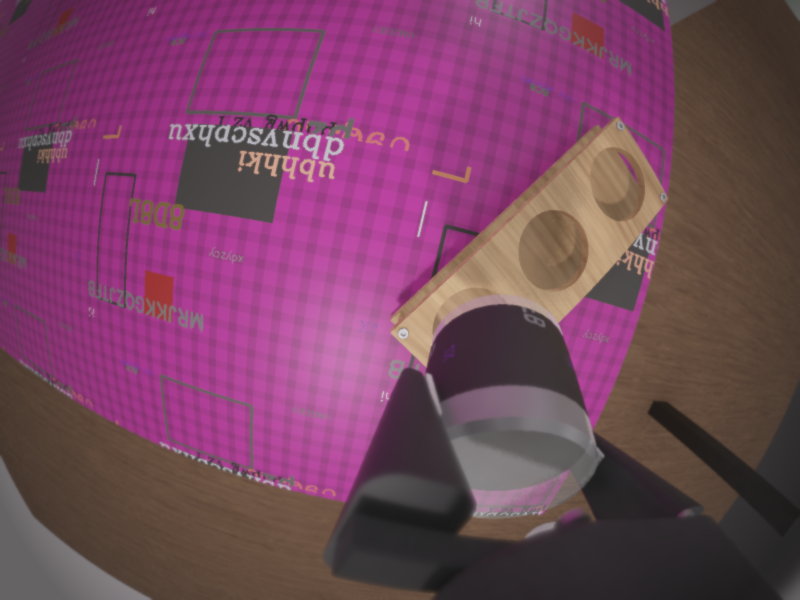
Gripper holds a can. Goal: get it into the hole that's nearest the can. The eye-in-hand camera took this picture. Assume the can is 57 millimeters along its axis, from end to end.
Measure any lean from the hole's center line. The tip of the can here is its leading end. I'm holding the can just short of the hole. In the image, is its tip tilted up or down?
Up
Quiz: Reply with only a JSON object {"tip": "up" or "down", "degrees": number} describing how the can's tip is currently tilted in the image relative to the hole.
{"tip": "up", "degrees": 17}
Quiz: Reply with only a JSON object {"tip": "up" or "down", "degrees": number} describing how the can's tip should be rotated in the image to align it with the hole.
{"tip": "down", "degrees": 17}
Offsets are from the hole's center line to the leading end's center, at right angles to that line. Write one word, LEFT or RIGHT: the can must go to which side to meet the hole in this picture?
RIGHT
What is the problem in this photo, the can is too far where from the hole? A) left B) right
A
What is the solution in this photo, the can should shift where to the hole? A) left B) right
B
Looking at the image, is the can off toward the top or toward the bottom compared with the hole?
It's off toward the top of the image.
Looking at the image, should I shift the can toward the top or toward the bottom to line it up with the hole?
Shift it toward the bottom of the image.
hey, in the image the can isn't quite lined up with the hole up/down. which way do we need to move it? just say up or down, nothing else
down
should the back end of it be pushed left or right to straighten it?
right
